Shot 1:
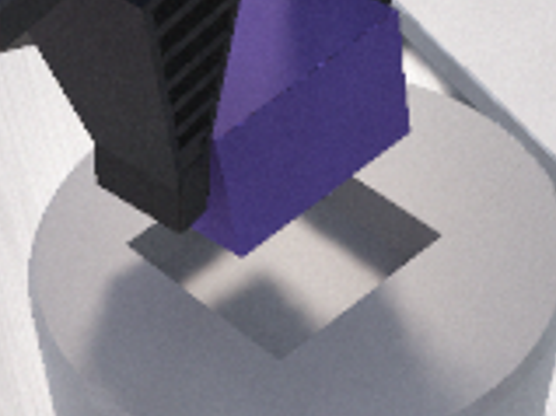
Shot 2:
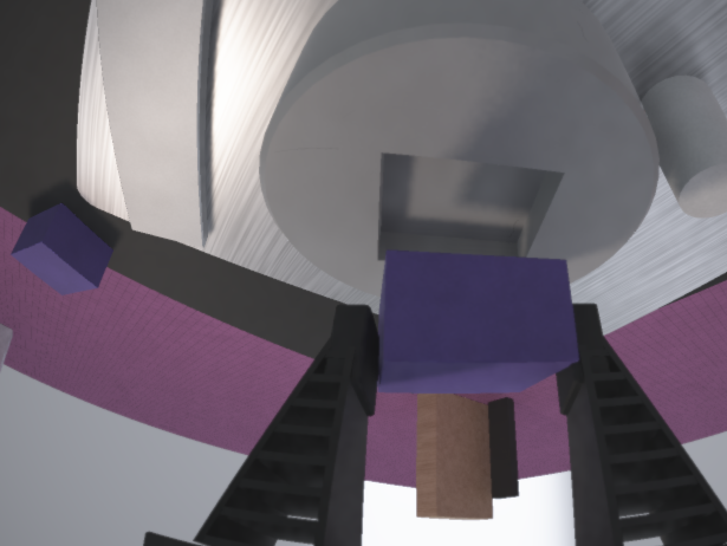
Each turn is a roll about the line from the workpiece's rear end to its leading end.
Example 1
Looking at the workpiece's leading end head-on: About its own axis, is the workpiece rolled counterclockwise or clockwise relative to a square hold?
counterclockwise
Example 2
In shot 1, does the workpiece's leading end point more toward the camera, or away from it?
away
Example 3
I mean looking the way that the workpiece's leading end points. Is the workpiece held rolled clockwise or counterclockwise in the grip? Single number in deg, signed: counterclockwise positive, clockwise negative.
-12.0
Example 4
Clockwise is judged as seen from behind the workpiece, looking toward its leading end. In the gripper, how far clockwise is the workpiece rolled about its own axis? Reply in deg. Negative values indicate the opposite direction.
12.0
